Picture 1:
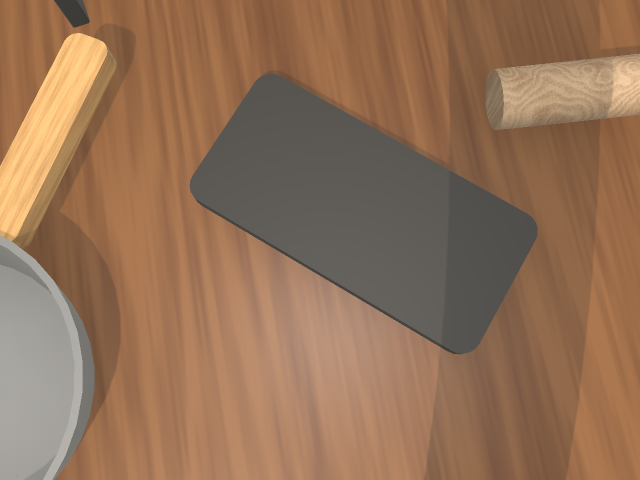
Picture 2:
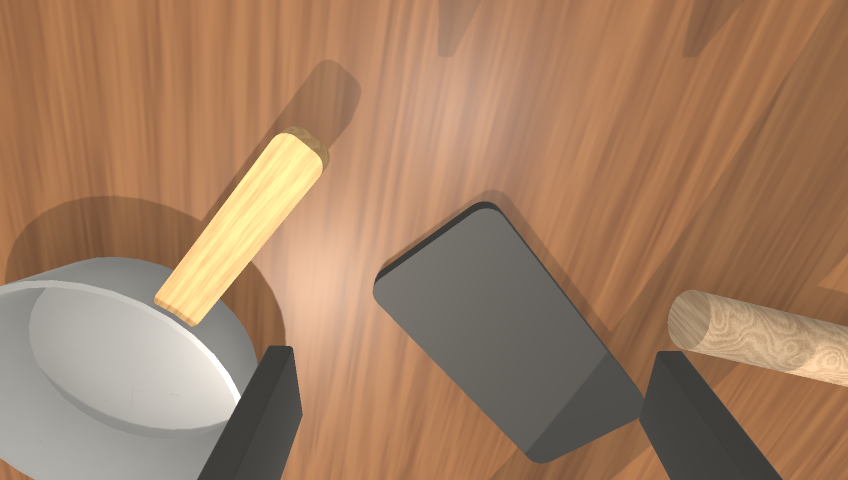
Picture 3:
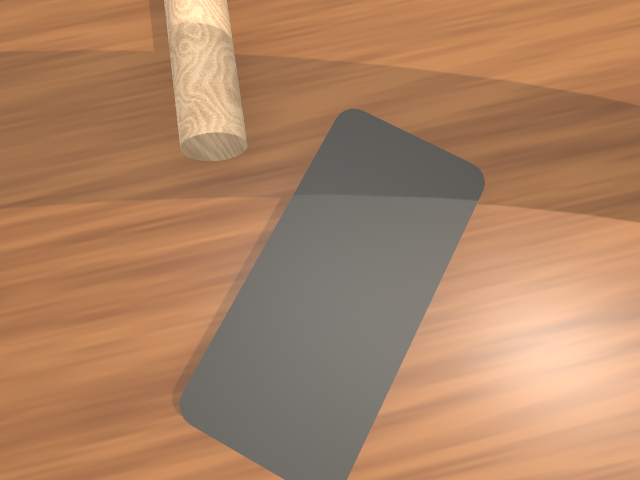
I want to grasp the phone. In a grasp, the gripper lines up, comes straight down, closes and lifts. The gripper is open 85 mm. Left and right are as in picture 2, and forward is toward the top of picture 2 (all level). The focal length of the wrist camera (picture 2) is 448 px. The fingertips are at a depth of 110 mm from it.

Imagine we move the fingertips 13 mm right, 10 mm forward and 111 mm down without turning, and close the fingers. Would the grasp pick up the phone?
No.

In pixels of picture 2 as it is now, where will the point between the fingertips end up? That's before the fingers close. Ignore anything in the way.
[481, 196]

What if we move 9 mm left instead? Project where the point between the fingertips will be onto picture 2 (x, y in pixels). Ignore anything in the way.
[435, 383]

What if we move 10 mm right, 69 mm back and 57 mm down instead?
[477, 416]
